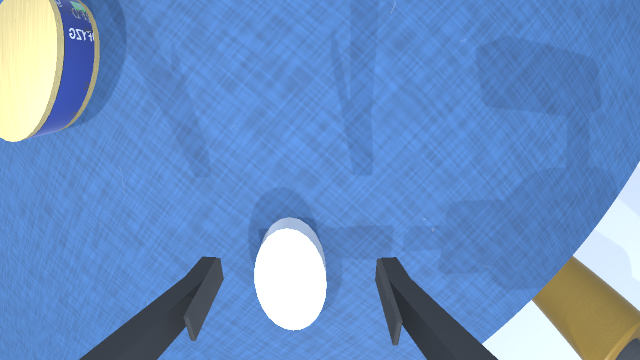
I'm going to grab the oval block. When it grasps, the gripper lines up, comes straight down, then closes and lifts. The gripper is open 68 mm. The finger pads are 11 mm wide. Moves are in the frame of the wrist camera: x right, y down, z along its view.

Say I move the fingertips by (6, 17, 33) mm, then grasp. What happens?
It's held firmly, and lifts cleanly.

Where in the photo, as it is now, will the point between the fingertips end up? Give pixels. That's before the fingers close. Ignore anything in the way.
(314, 282)

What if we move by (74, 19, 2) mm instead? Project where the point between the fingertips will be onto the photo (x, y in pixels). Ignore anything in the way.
(454, 301)

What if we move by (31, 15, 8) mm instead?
(364, 295)
